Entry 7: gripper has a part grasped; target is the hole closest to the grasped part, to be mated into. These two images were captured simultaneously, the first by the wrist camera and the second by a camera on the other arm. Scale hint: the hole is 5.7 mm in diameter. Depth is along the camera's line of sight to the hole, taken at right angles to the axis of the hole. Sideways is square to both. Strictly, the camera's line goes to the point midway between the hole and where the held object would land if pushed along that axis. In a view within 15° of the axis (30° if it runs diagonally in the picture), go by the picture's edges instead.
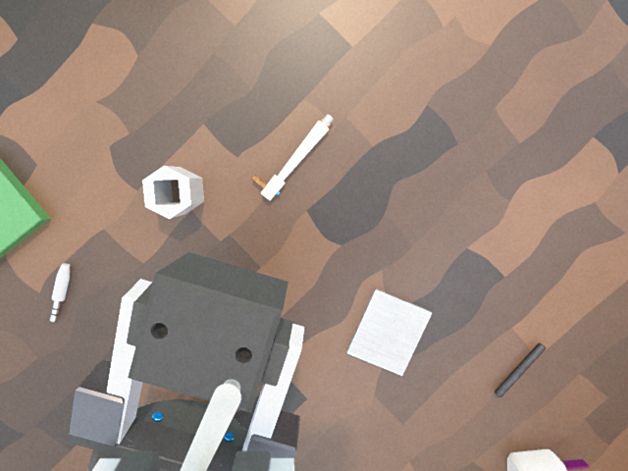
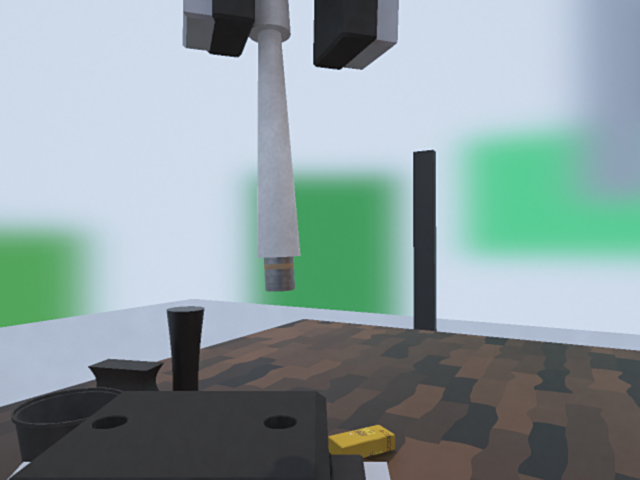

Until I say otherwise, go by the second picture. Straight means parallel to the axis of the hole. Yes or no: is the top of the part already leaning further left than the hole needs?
yes

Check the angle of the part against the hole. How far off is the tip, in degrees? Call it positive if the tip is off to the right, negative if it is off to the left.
+2°
